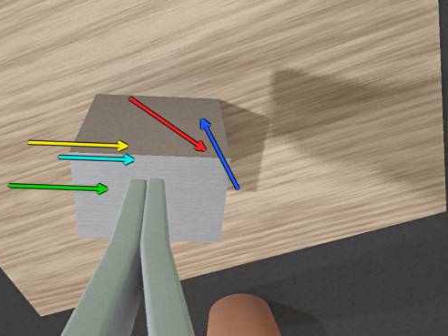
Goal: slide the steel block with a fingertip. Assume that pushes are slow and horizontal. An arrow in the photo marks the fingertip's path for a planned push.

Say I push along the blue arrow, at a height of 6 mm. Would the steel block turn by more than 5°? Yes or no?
Yes

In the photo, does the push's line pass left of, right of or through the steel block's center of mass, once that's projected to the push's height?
Right of it

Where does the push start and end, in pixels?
From [237, 188] to [202, 120]
